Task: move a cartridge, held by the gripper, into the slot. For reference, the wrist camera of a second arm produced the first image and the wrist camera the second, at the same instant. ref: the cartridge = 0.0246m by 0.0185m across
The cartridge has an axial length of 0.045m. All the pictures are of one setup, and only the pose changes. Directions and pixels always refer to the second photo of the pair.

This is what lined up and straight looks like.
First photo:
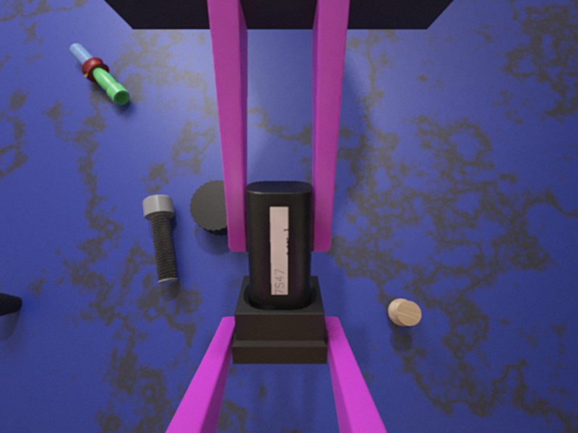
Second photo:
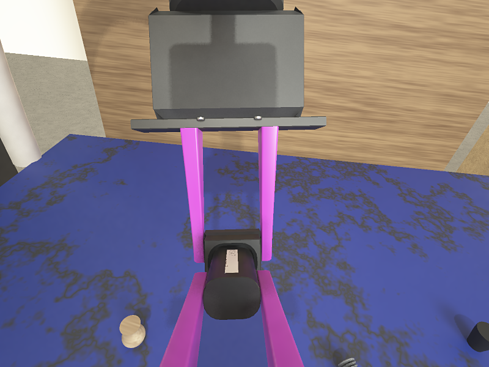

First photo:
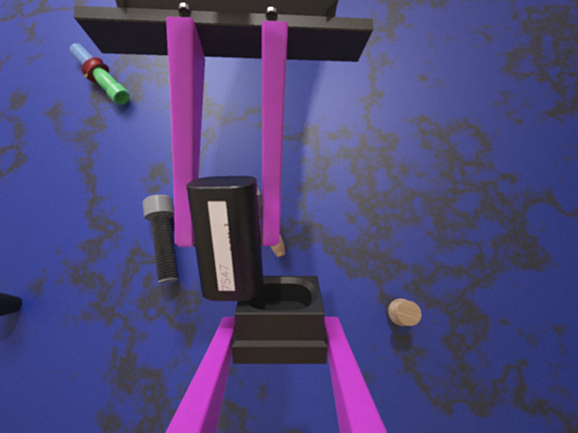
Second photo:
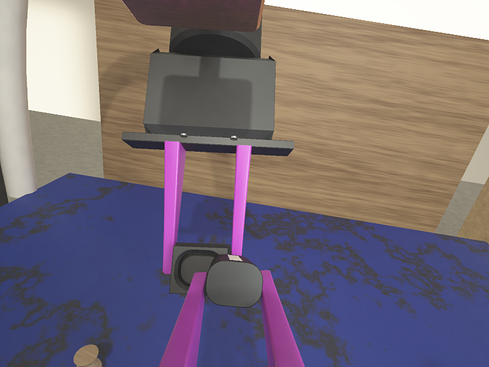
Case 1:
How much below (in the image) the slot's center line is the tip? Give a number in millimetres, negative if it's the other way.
0.2
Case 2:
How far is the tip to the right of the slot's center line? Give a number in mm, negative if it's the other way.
19.0
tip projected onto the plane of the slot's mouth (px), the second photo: (230, 270)
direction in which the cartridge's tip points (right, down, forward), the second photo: [-0.08, 0.21, 0.97]
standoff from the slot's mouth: 2.3 mm

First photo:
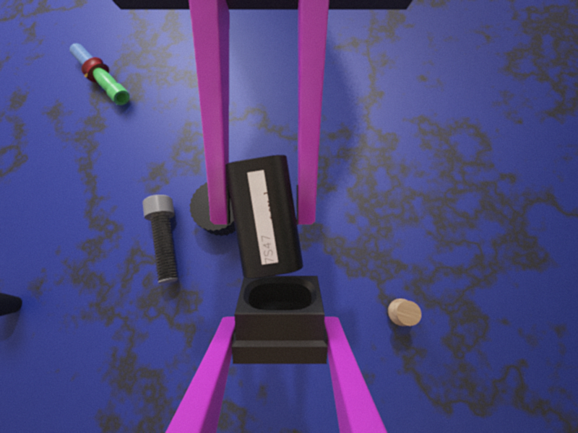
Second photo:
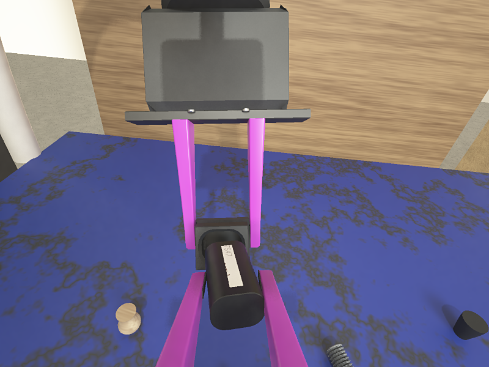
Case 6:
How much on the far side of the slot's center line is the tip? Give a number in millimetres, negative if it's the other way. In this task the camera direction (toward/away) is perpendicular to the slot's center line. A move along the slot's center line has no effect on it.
1.2
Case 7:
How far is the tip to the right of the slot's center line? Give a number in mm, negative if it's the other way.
2.9
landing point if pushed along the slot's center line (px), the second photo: (226, 250)
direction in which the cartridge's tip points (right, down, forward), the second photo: [-0.18, -0.29, 0.94]
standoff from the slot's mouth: 9.4 mm
